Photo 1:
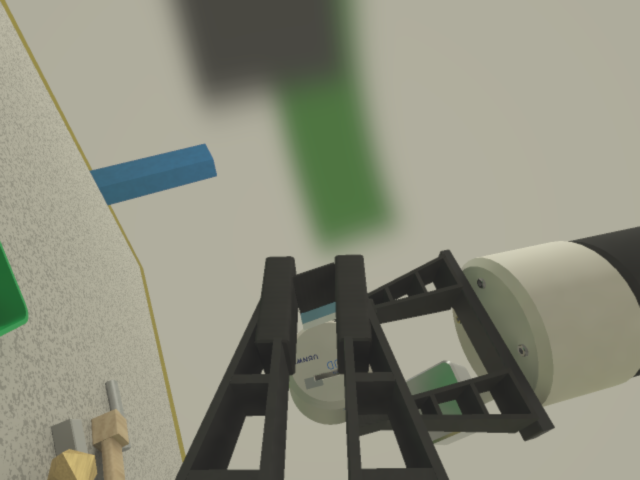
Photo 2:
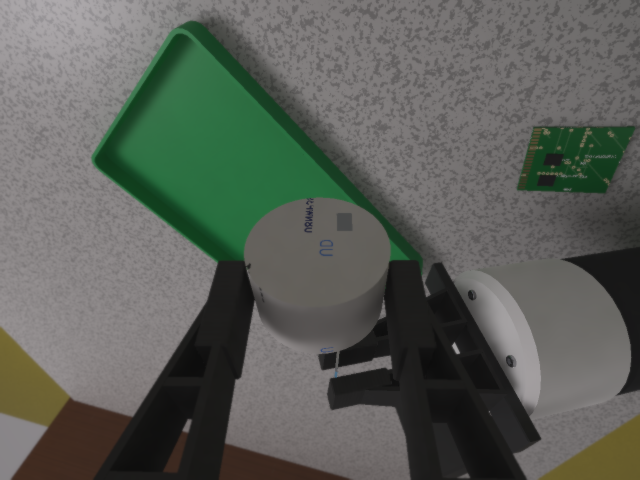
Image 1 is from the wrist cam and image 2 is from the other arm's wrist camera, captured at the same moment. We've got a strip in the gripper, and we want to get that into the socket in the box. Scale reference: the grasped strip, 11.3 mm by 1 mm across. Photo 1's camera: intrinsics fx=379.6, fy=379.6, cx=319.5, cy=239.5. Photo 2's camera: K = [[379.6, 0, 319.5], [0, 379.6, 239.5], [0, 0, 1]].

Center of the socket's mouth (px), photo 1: (329, 374)
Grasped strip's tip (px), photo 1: (320, 322)
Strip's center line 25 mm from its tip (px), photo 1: (314, 276)
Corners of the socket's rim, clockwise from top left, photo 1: (314, 375), (343, 368), (344, 373), (315, 380)
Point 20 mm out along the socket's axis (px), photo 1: (329, 354)
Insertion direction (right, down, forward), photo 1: [0.02, 0.63, 0.77]
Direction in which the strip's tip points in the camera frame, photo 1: [0.07, 0.65, 0.76]
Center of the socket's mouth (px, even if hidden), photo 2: (339, 295)
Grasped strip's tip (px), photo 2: (337, 354)
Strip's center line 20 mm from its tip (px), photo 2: (336, 373)
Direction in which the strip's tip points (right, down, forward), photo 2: [0.00, -0.65, -0.76]
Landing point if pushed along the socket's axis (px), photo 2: (338, 287)
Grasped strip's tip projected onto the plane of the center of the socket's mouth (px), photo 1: (322, 375)

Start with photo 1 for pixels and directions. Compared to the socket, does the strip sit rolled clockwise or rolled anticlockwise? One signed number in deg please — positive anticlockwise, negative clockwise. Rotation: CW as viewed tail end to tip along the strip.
6

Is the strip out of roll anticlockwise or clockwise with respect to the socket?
Anticlockwise

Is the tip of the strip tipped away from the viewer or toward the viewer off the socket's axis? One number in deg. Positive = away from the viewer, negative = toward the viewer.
-1

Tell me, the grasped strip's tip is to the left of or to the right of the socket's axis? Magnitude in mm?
Left, 2.9 mm

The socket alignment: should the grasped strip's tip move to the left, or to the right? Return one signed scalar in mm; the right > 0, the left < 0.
2.9

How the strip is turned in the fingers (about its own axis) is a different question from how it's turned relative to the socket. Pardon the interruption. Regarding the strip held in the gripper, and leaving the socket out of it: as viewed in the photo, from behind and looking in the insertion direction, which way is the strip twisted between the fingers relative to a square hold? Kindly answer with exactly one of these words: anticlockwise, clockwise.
anticlockwise

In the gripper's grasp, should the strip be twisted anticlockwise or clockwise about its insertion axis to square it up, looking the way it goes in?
Clockwise

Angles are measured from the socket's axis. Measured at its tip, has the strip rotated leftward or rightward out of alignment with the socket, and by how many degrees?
Rightward, 3°

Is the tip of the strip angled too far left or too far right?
Too far right

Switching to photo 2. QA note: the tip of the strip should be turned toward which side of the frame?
Left

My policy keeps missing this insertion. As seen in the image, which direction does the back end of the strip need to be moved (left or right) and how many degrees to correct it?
Right, 2 degrees
